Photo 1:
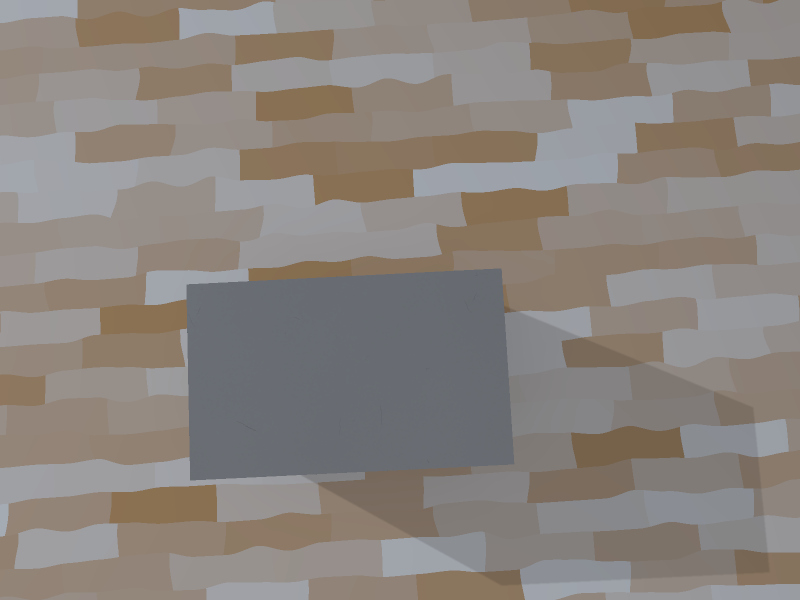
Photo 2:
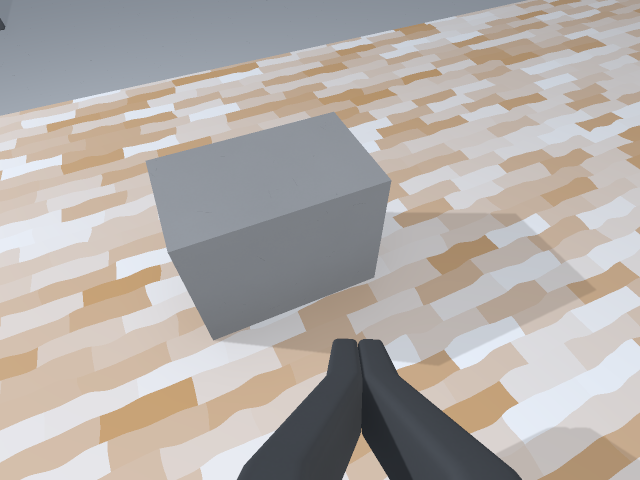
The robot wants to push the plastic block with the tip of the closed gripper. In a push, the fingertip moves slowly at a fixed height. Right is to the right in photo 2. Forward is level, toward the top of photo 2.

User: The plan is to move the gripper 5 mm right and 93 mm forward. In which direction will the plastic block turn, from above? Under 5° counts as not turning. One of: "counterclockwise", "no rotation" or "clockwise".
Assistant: counterclockwise

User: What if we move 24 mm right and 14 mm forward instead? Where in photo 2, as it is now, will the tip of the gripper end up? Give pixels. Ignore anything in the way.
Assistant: [421, 330]

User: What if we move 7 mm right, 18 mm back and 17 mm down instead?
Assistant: [376, 437]

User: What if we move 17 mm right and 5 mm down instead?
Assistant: [403, 374]

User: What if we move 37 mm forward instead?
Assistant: [351, 277]

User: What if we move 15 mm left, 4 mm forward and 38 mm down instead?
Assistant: [314, 392]

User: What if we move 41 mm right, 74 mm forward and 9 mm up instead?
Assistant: [439, 197]

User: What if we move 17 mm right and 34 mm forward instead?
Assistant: [393, 282]
